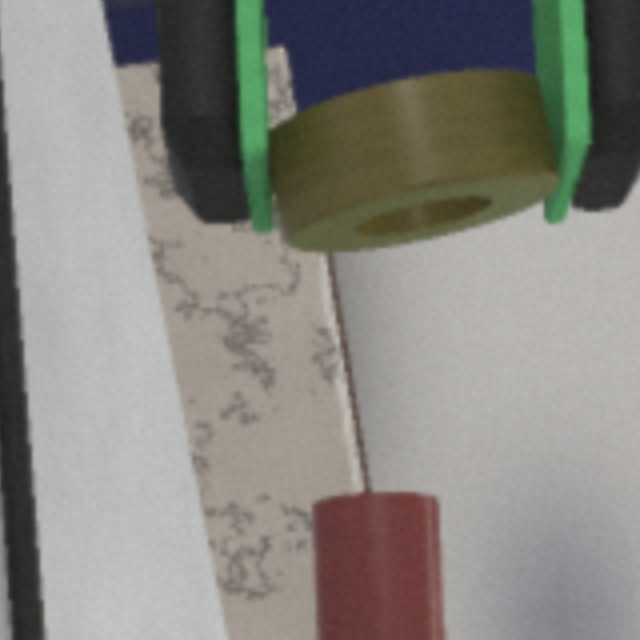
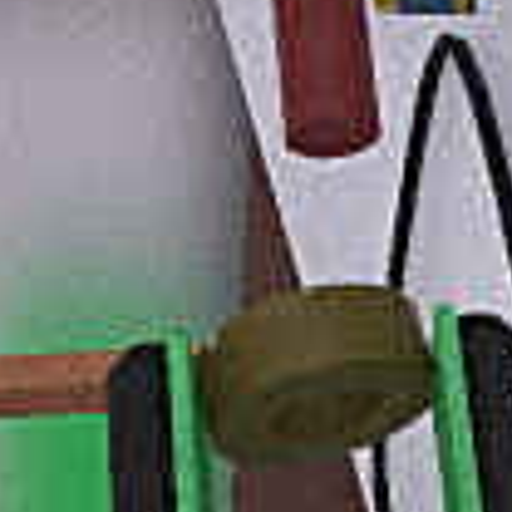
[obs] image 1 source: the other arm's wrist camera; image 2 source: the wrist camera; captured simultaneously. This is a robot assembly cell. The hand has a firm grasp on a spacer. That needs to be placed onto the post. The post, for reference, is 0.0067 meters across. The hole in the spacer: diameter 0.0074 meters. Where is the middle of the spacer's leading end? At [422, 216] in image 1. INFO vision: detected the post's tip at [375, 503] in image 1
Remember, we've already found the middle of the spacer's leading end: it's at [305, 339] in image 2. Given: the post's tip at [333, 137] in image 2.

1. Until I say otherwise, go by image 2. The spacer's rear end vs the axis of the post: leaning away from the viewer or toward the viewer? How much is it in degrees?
toward, 6°

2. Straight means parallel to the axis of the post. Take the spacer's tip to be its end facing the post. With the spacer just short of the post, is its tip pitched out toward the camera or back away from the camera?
Back away from the camera

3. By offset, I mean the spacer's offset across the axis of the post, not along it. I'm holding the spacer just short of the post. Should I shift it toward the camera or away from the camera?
I should shift it away from the camera.

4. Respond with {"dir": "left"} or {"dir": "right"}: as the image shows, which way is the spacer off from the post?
{"dir": "left"}

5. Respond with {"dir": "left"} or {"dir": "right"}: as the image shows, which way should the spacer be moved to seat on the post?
{"dir": "right"}

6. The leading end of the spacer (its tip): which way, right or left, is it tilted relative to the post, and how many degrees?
Left, 10°
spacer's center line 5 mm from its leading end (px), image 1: [403, 123]
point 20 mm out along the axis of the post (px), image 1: [357, 132]
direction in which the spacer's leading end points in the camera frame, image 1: [0.21, 0.98, 0.01]
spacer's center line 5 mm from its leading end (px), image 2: [324, 409]
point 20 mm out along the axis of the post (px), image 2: [362, 418]
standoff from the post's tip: 14.8 mm
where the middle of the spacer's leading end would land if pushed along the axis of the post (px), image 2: [285, 132]
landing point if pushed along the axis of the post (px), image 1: [436, 496]
